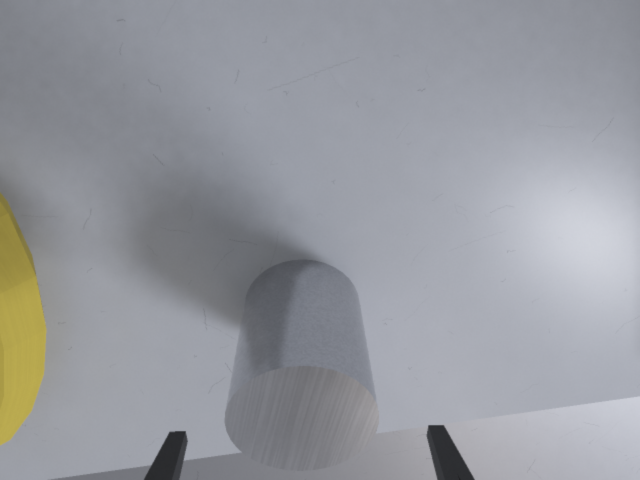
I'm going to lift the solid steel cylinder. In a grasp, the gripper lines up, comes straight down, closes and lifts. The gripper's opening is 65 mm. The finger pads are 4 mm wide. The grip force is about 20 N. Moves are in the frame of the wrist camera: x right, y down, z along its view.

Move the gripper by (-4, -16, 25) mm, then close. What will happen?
It's held firmly, and lifts cleanly.

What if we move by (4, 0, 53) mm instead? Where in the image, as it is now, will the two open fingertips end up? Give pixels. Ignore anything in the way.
(236, 378) and (406, 374)

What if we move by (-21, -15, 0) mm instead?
(109, 379) and (351, 374)
